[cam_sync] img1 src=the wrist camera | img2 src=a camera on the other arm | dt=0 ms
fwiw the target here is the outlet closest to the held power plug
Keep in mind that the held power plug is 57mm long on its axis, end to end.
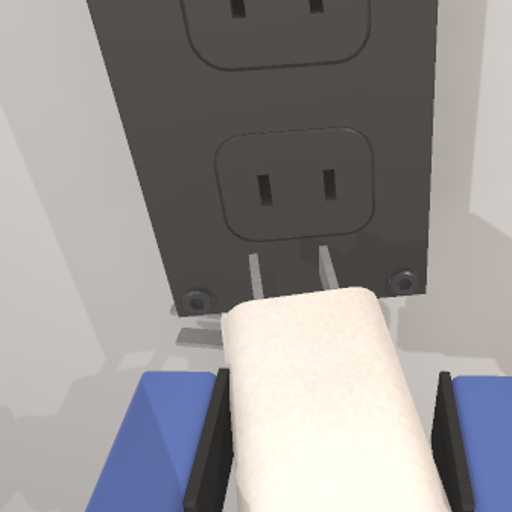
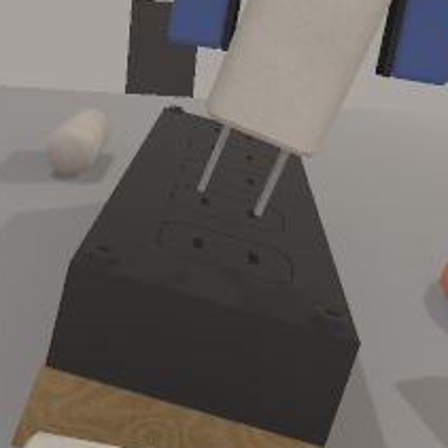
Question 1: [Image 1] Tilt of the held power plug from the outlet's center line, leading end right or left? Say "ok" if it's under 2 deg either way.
left
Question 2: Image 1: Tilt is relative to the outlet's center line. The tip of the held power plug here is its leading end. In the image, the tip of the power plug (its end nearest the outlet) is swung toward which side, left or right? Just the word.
left
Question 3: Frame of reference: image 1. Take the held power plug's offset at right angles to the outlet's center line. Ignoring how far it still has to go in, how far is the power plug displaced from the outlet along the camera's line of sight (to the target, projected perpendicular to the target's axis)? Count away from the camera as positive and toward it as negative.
+7.7 mm
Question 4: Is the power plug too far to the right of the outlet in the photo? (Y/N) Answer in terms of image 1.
N
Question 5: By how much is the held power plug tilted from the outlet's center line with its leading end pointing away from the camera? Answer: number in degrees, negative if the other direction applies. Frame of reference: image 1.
-4
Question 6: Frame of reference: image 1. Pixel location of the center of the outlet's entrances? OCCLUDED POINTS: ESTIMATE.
(297, 187)
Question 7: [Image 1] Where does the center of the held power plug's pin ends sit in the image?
(288, 261)
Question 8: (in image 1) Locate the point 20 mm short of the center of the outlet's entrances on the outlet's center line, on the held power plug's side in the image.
(299, 248)
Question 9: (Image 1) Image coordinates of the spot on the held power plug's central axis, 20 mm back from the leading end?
(305, 344)
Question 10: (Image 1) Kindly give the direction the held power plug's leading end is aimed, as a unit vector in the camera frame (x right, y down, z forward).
[-0.23, -0.63, 0.75]
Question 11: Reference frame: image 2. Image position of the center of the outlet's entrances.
(225, 250)
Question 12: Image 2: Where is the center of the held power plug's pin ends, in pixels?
(229, 199)
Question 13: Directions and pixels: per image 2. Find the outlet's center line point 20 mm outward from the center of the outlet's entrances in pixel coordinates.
(249, 165)
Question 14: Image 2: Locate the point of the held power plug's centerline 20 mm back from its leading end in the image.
(267, 113)
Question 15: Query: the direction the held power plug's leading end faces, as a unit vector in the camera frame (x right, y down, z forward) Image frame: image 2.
[-0.34, 0.87, 0.35]
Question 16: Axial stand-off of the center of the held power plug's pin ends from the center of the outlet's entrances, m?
0.0135 m
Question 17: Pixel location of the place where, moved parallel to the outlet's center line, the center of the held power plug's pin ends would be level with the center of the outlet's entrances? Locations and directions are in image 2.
(212, 258)
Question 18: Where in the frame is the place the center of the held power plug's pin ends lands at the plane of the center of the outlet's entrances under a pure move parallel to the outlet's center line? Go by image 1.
(288, 220)
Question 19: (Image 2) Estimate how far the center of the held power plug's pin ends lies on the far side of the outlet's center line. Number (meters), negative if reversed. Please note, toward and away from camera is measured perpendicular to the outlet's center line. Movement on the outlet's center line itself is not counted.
-0.0077
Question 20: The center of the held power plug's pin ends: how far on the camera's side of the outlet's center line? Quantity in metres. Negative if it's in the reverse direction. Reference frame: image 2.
+0.0077
